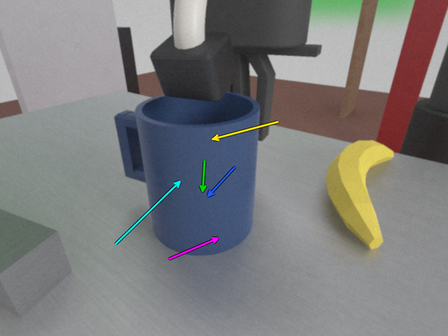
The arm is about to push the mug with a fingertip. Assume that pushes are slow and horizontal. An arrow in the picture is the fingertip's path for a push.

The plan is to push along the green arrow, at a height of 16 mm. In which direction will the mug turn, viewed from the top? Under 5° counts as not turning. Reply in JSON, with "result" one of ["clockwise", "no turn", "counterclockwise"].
{"result": "clockwise"}
